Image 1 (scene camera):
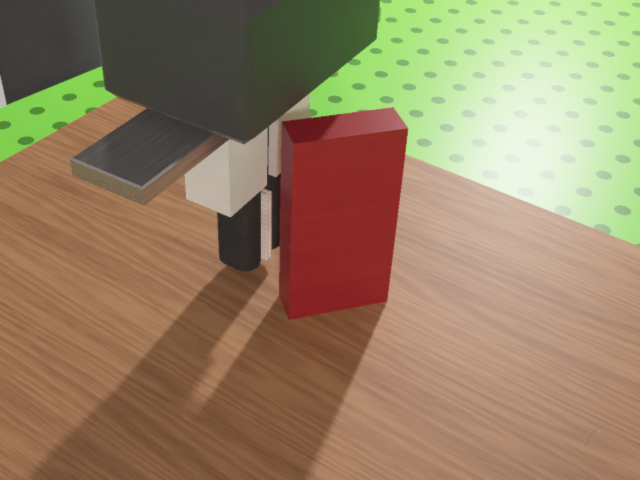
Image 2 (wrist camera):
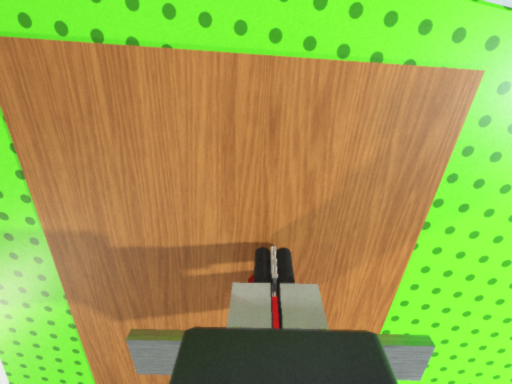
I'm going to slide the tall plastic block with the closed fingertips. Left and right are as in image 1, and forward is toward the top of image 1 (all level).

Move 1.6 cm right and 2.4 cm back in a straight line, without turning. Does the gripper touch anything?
Yes.
